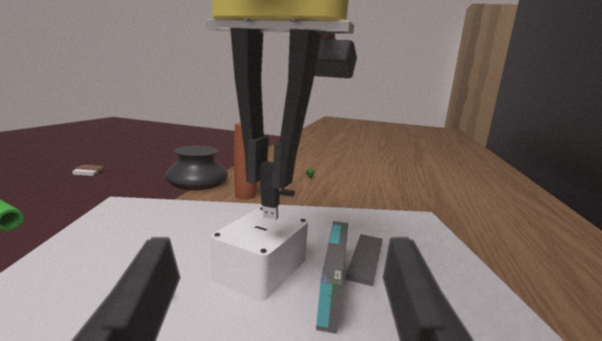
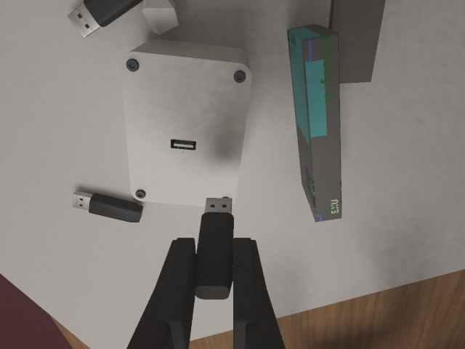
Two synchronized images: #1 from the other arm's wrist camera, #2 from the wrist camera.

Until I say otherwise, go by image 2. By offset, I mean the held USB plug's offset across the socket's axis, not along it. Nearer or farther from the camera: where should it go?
nearer
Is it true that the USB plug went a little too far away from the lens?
Yes
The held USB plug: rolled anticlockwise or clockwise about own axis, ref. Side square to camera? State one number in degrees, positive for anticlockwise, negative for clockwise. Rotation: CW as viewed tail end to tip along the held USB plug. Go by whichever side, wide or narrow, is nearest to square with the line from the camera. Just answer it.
5
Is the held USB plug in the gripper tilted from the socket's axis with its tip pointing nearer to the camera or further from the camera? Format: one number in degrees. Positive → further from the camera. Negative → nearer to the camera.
-6
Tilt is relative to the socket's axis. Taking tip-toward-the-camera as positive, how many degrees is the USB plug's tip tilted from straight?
6 degrees
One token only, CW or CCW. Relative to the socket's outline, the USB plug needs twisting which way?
CW
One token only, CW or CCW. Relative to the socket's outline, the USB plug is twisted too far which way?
CCW
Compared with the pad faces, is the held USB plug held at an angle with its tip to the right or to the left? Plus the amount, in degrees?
Right, 1°
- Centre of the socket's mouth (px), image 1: (260, 228)
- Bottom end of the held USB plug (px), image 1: (270, 217)
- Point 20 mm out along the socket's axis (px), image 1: (261, 207)
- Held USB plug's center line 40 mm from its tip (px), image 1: (269, 172)
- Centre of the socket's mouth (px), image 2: (183, 144)
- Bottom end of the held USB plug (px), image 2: (219, 201)
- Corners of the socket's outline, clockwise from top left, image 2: (170, 138), (196, 141), (195, 150), (170, 148)
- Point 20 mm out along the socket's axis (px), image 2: (177, 164)
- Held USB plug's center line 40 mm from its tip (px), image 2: (213, 275)
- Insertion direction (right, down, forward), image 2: [0.00, -0.51, 0.86]
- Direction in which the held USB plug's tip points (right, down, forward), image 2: [0.02, -0.60, 0.80]
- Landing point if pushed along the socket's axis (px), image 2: (220, 176)
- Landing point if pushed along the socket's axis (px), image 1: (269, 242)
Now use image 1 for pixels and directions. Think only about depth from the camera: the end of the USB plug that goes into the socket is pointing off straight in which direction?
Away from the camera
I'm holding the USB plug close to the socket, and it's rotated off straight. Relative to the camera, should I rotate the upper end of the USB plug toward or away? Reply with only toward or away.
away
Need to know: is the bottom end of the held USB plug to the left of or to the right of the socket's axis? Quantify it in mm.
Right, 8.1 mm
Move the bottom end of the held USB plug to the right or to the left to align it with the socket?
Left
